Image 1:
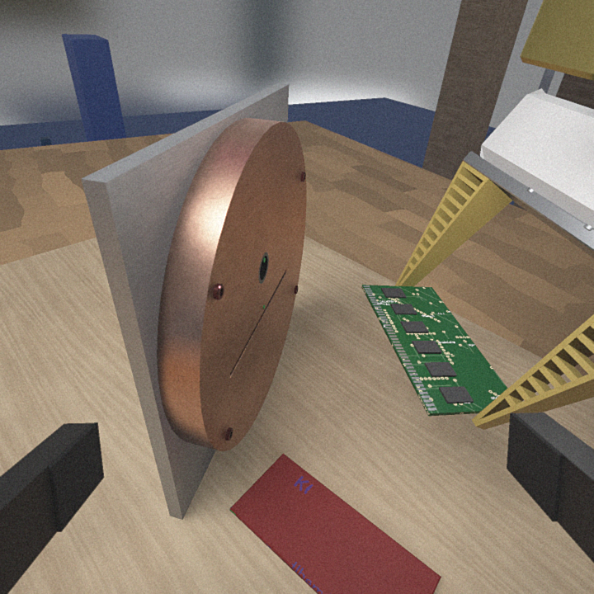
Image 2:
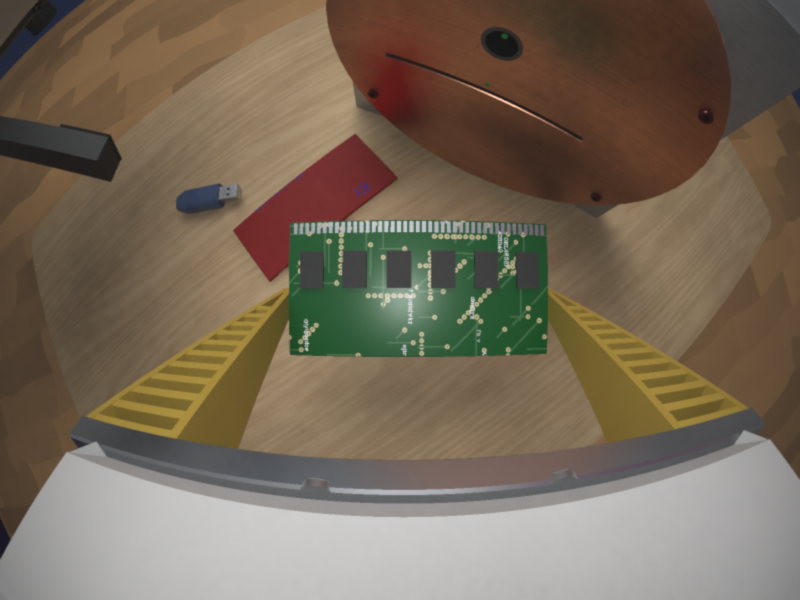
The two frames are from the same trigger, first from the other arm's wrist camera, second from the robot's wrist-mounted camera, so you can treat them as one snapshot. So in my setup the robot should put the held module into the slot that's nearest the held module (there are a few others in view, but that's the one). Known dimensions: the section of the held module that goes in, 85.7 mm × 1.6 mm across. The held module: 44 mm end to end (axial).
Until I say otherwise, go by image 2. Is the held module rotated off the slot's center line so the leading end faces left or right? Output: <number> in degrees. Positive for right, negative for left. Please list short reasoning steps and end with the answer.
Leading end at (420,220)
30 mm back along its center line: (420,313)
If it were straight, that would be at (379,304)
The difference has a component of 41.2 px right
At about 3.19 px/mm, that's 41.2 / 3.19 = 12.9 mm
Its tail end leans asin(12.9 / 30) = 25° that way, so its leading end points left
Final answer: -25
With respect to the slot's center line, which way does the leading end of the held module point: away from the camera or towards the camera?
towards
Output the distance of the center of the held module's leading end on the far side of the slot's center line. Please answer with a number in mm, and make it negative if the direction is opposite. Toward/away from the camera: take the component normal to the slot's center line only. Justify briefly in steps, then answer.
Image 2: leading end at (420,220), slot at (484,90)
Image 1: leading end at (389,339), slot at (263,313)
Let g be the gap along the axis, d the offset away from image 2's camera, and s the offset to the right in image 2
s ≈ -0.1 mm
In image 2 it looks 45.8 mm out along the axis: 0.74 g + 0.67 d = 45.8
In image 1 it looks -0.2 mm across the axis (down is positive): 0.82 d - 0.58 s = -0.2
Solving: g = 62.2 mm, d = -0.3 mm
Final answer: -0.3
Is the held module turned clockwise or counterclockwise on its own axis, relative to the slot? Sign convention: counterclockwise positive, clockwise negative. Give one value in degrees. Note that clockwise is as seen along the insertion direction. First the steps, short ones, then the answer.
Across its leading end, its midline runs from (296,222) to (539,224)
Matched to the slot, that would run from (296,222) to (539,224)
So it's rolled about 0°
Final answer: 0
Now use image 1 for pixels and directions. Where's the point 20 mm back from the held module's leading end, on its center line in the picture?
(427,339)
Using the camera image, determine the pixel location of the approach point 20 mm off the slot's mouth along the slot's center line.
(302,321)
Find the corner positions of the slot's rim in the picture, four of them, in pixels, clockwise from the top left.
(286,269), (286,272), (231,374), (231,370)
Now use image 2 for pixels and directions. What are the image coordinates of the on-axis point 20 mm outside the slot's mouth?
(467,125)
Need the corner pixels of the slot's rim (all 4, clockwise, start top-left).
(388,53), (580,137), (578,139), (388,57)
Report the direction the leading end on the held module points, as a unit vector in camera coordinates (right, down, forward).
[0.00, -1.00, -0.01]
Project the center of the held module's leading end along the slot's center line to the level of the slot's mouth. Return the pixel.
(484,90)
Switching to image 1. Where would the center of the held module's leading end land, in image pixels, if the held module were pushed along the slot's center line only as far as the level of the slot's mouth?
(263,313)
